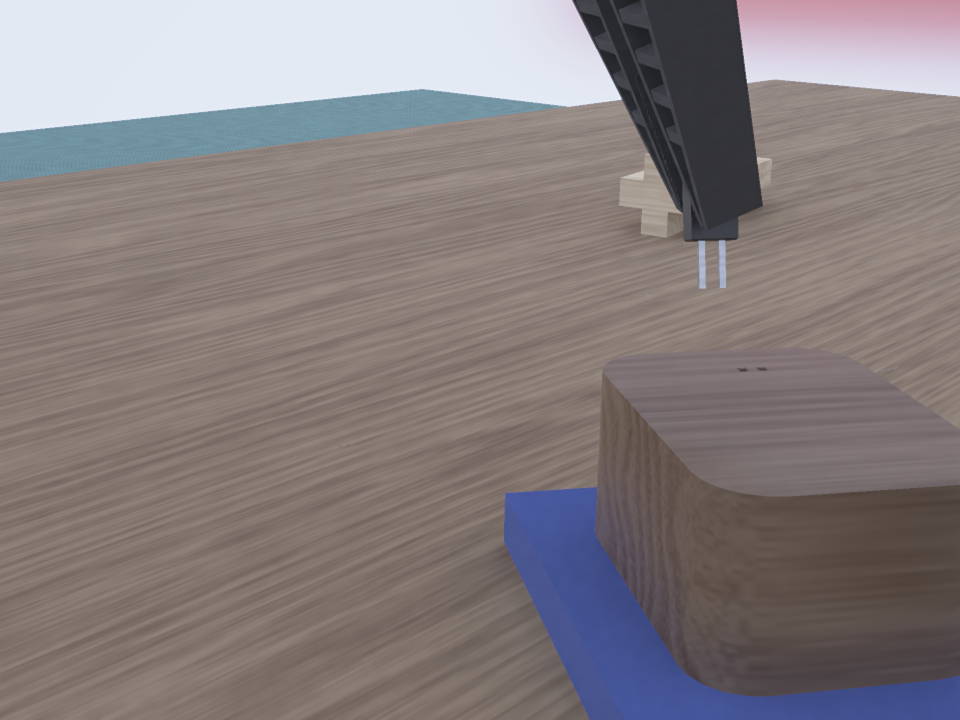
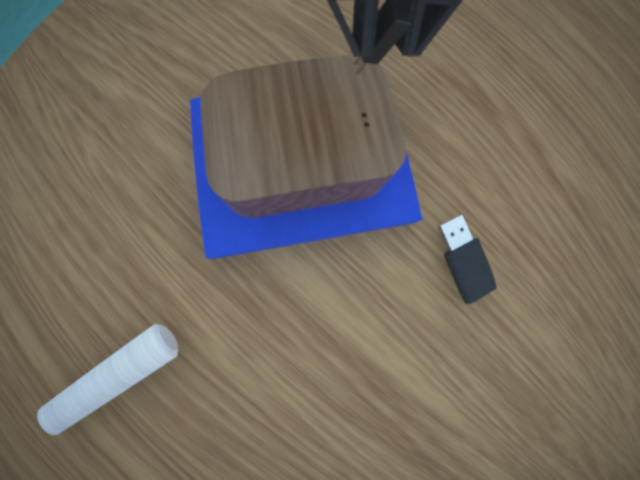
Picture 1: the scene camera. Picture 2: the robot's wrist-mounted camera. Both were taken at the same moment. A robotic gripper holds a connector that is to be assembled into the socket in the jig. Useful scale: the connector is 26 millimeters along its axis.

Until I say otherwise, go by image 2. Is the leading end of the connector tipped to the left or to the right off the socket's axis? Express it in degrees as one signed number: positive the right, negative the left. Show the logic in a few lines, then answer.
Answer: Leading end at (355, 68)
20 mm back along its center line: (387, 25)
If it were straight, that would be at (367, 23)
The difference has a component of 19.7 px to the right
At about 4.1 px/mm, that's 19.7 / 4.1 = 4.8 mm
Its top leans asin(4.8 / 20) = 14° that way, so its leading end points to the left
So: -14

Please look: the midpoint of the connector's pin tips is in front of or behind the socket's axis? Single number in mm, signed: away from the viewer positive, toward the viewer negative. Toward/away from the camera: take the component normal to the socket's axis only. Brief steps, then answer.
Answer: Image 2: leading end at (355, 68), socket at (365, 119)
Image 1: leading end at (711, 288), socket at (753, 369)
Let g be the gap along the axis, d the offset away from image 2's camera, and s the offset to the right in image 2
s ≈ -7.9 mm
In image 2 it looks 13.3 mm out along the axis: 0.48 g + 0.88 d + 0.06 s = 13.3
In image 1 it looks 12.9 mm out along the axis: 0.95 g + 0.03 d + 0.3 s = 12.9
Solving: g = 15.9 mm, d = 7.0 mm
So: 7.0

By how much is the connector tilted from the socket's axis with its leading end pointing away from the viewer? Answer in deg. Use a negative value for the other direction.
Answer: -7
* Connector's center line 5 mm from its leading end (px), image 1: (711, 258)
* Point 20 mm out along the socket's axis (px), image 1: (762, 256)
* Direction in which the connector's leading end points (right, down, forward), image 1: [0.03, 1.00, 0.04]
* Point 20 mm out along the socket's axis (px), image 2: (378, 88)
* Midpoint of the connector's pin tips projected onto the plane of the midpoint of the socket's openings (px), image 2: (348, 94)
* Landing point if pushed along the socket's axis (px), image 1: (705, 378)

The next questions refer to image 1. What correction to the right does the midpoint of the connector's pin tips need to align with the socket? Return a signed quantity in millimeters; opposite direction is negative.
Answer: 7.9

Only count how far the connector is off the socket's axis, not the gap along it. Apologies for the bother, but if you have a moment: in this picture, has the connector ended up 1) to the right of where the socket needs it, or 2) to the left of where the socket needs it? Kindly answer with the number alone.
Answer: 2
